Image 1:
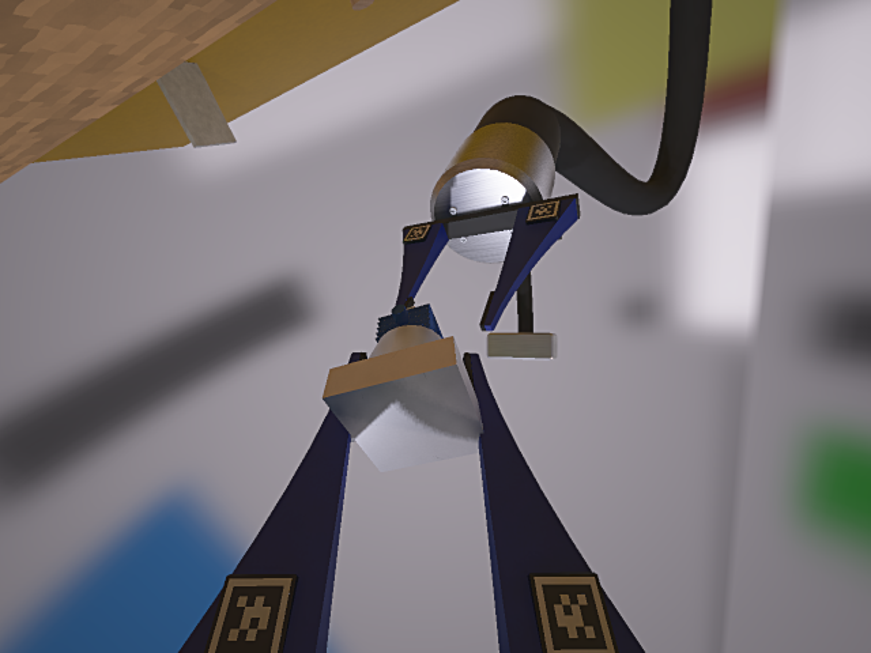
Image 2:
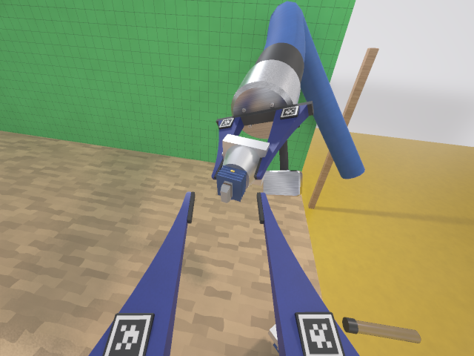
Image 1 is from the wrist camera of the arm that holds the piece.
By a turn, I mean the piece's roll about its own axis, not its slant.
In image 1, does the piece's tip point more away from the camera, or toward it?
Away
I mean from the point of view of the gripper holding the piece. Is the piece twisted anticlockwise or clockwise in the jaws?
Anticlockwise
